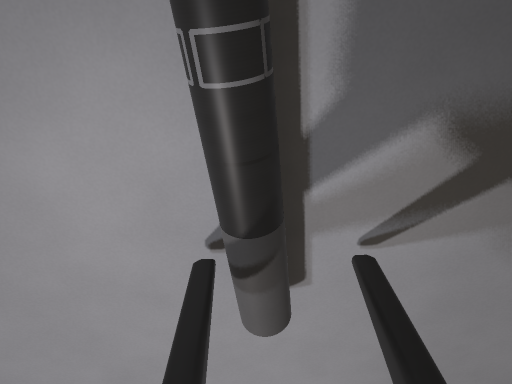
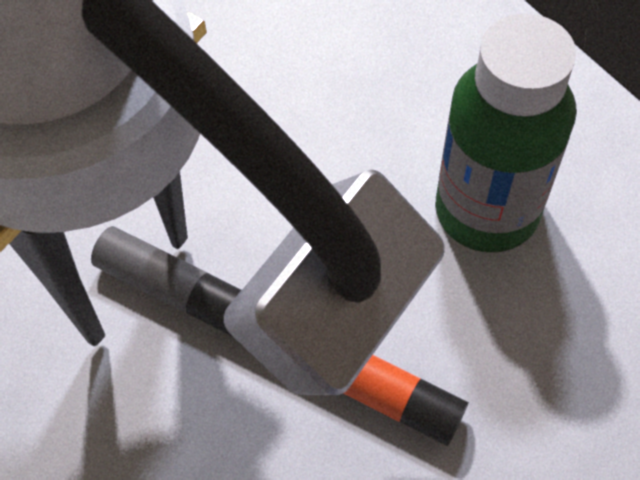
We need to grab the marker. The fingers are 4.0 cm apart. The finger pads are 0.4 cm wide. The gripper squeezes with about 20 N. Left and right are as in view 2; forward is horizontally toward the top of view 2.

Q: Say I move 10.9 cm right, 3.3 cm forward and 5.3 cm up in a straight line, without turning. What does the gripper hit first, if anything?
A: The bottle
